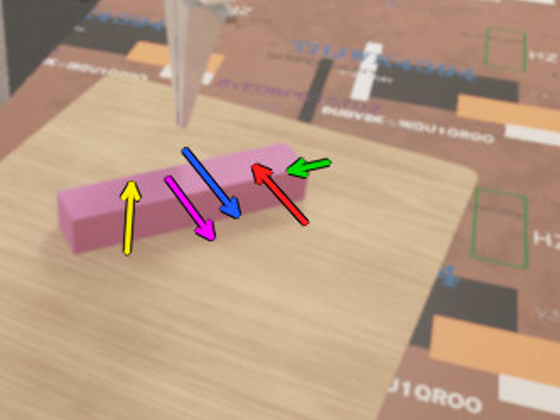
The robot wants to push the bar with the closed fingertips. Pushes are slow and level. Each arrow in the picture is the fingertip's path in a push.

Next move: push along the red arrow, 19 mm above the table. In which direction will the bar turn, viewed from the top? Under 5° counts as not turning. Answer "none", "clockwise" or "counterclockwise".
counterclockwise
